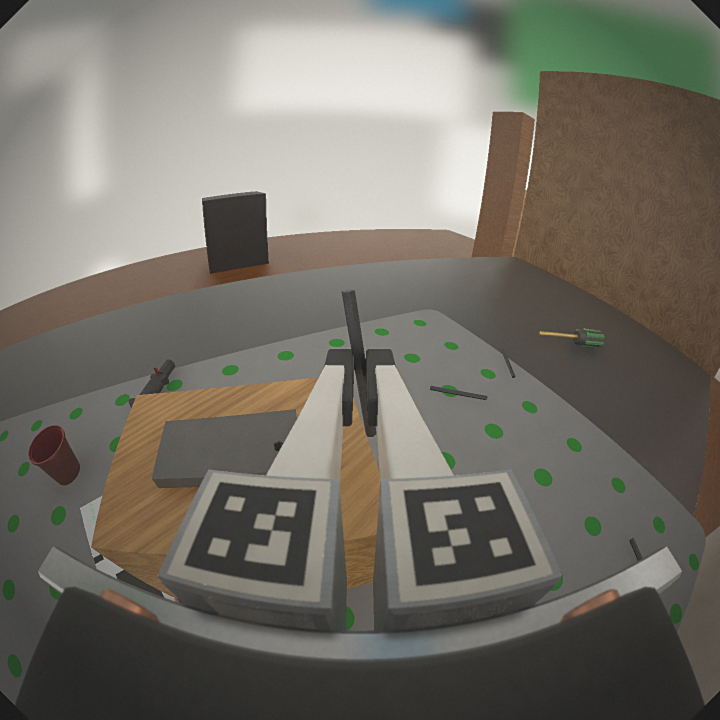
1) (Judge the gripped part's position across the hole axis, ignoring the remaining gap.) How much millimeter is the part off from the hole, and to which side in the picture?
33.3 mm to the right

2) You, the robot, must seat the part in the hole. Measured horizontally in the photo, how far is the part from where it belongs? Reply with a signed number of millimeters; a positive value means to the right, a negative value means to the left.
+33.3 mm

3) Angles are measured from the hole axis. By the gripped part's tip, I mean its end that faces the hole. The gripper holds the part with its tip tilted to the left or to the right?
The tip is tilted to the right.

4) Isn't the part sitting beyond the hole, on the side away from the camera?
Yes

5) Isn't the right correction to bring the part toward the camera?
Yes

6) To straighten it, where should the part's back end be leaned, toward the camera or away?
It should be leaned toward the camera.

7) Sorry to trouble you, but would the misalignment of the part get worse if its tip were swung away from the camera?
No

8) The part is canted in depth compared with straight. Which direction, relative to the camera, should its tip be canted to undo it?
Away from the camera
